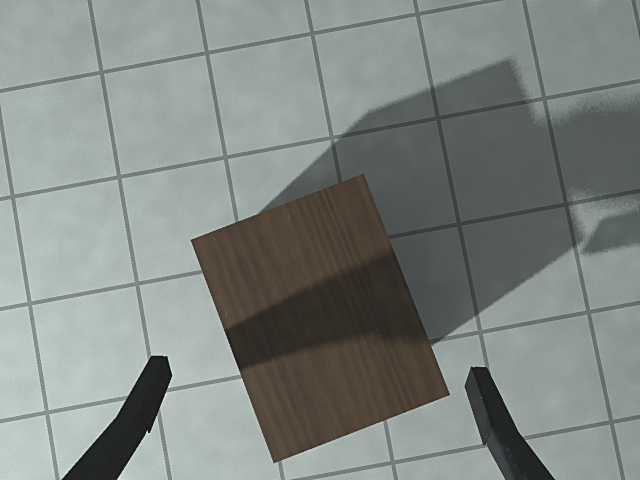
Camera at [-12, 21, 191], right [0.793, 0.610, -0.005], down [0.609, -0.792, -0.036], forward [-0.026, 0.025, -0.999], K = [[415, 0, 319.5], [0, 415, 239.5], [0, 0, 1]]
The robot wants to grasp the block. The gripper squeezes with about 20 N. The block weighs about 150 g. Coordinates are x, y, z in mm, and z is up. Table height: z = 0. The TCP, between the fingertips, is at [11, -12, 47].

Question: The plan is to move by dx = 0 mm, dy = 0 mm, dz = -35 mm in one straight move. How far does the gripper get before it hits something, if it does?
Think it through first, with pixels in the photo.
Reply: Path of the gripper's tip: [318, 371] to [319, 348]
Height above the table: 47 mm to 12 mm
Nothing is in the way.
Answer: All the way
